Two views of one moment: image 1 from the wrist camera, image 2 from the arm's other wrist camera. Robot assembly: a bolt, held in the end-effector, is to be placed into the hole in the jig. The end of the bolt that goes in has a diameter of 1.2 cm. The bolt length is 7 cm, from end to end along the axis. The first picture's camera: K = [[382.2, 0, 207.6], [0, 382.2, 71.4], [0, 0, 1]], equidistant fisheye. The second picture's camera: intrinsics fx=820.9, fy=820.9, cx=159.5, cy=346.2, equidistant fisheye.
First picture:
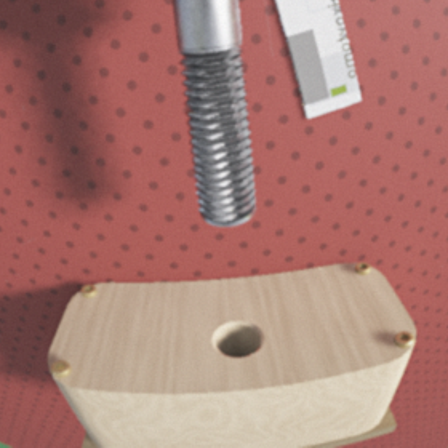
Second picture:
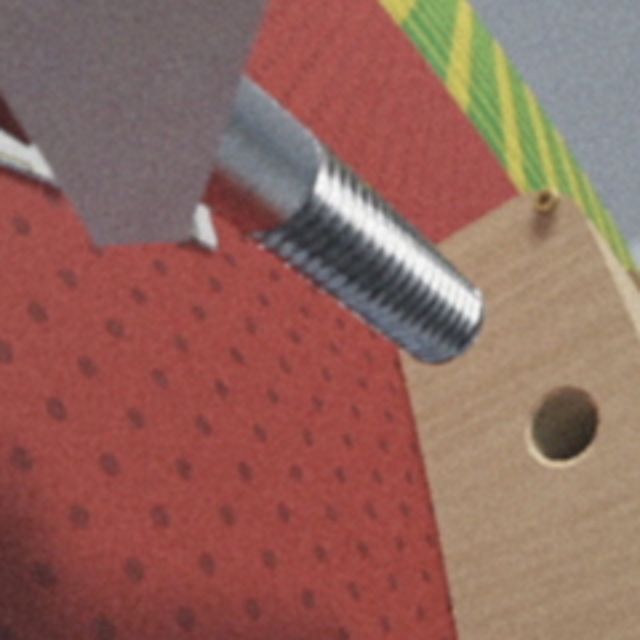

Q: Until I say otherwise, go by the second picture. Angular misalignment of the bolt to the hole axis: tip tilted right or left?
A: Left

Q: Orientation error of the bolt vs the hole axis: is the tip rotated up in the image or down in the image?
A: Up

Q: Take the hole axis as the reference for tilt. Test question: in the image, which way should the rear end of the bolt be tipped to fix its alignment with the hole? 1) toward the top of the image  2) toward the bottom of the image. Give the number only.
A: 1
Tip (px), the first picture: x=227, y=212
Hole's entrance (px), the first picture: x=238, y=338
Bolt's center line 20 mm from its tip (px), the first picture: x=218, y=122
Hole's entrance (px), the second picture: x=562, y=425
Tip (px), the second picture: x=443, y=322
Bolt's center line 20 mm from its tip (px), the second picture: x=356, y=248
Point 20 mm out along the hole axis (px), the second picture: x=512, y=382
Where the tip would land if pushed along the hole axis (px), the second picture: x=566, y=427
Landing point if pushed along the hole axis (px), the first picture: x=236, y=340
